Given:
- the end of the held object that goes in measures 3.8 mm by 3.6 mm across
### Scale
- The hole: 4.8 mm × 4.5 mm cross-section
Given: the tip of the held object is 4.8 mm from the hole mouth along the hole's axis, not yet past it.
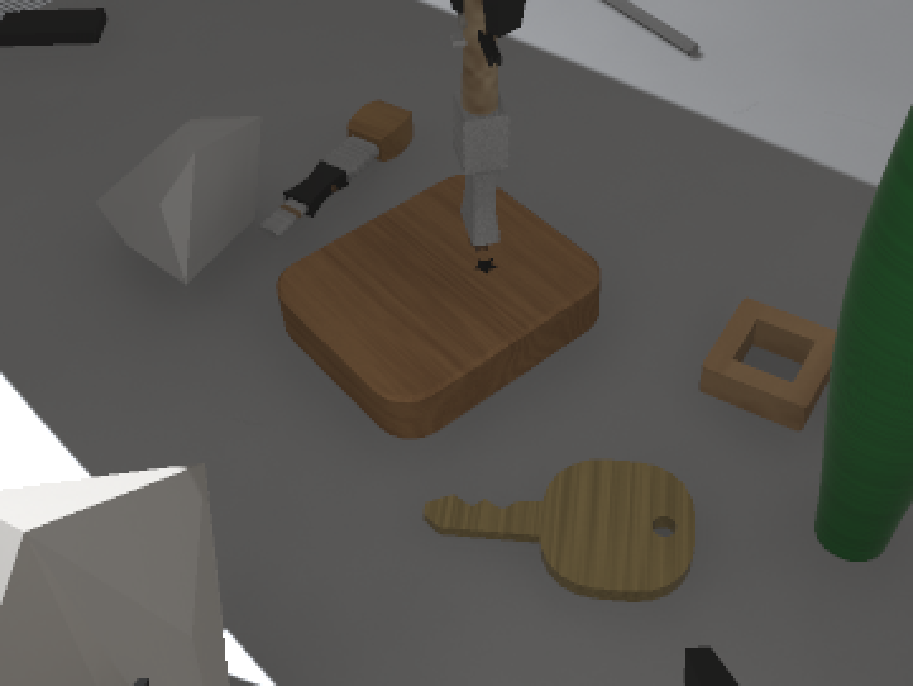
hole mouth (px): x=485, y=266
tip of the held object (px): x=480, y=245
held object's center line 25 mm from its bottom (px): x=480, y=144
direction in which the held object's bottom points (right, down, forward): [0.00, 0.65, 0.76]
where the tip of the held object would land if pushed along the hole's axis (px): x=481, y=264
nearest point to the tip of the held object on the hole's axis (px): x=484, y=247

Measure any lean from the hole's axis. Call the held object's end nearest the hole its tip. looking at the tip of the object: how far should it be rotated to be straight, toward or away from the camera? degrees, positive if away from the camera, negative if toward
-2.6°

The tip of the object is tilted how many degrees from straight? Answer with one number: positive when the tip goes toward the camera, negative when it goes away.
-2.6°

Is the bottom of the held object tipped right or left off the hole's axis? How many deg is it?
2.3° left

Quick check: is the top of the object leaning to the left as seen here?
No.

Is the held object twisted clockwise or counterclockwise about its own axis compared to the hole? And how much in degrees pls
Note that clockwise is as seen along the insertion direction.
Hard to tell from this view: probably between 62.0° clockwise and 19.0° clockwise. A closer look or another angle would help.
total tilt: 3.5°
